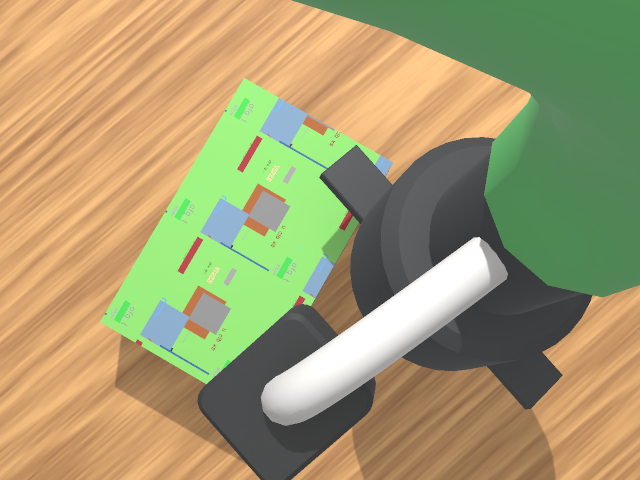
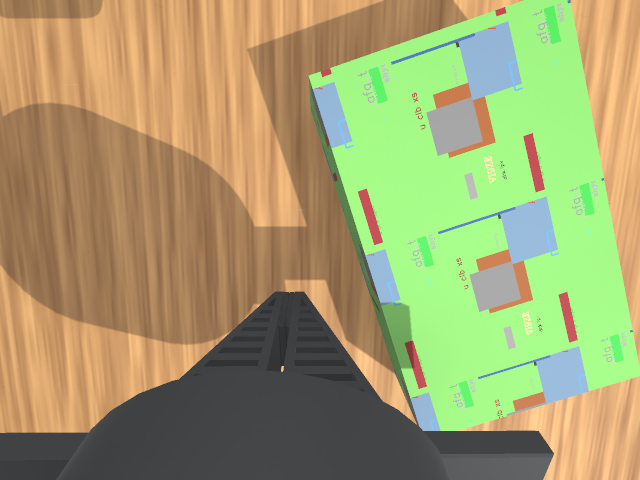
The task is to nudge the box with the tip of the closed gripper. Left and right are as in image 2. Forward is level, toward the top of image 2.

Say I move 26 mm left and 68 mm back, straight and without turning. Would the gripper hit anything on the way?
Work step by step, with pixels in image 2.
Path of the gripper's tip: (290, 310) to (231, 460)
Height above the table: 15 mm to 15 mm
Nothing is in the way.
Answer: No.
